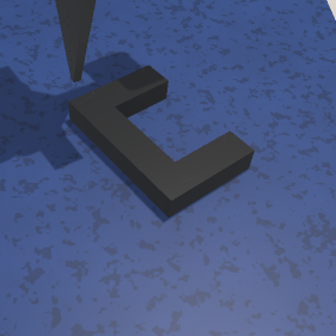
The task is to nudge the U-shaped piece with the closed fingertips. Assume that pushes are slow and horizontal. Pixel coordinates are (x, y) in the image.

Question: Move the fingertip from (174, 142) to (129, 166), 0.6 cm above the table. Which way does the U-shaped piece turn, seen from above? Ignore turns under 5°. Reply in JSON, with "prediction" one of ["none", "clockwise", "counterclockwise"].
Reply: {"prediction": "clockwise"}

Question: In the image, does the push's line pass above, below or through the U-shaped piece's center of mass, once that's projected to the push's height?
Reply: Below it

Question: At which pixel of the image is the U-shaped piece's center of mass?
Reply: (149, 138)

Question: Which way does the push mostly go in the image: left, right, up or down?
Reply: left
